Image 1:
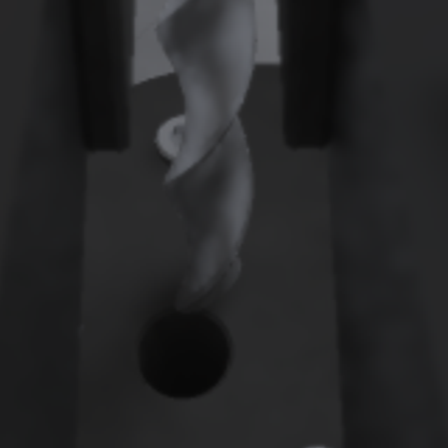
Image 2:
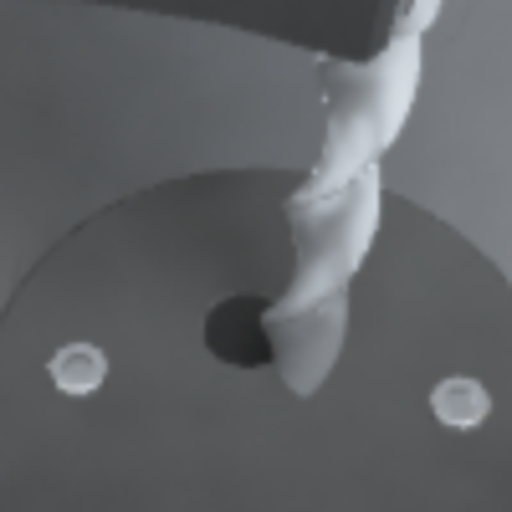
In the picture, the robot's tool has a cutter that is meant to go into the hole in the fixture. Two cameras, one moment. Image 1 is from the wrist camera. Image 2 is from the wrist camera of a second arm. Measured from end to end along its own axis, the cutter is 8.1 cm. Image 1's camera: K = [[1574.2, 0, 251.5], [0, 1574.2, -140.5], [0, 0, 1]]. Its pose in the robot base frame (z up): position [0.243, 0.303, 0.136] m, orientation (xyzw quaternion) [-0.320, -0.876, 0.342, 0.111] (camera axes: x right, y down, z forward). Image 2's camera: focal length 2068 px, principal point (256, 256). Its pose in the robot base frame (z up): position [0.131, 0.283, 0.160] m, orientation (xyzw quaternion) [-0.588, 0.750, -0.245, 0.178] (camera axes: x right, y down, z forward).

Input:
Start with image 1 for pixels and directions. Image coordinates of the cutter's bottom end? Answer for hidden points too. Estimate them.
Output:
(208, 284)
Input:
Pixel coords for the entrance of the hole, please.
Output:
(183, 352)
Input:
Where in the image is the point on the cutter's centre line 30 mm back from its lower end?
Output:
(206, 11)
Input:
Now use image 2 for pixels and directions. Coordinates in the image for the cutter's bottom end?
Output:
(293, 360)
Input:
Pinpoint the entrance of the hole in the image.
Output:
(247, 327)
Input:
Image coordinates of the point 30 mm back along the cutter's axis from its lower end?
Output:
(347, 142)
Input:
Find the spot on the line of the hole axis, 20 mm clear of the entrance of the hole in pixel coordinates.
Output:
(252, 170)
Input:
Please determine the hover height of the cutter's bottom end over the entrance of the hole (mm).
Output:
1 mm
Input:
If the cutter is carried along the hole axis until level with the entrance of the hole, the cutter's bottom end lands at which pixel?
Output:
(293, 368)
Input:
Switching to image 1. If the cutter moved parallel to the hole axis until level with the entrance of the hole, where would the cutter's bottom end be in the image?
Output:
(209, 291)
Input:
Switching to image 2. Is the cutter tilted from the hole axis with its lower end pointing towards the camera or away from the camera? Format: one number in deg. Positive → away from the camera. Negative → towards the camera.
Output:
4.3
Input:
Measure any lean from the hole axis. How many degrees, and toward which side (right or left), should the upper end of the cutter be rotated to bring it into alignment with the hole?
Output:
4.7° to the left
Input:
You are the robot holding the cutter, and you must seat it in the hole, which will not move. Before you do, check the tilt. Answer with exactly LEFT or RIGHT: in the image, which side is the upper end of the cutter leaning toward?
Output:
RIGHT
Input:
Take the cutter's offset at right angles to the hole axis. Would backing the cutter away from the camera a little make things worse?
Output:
No
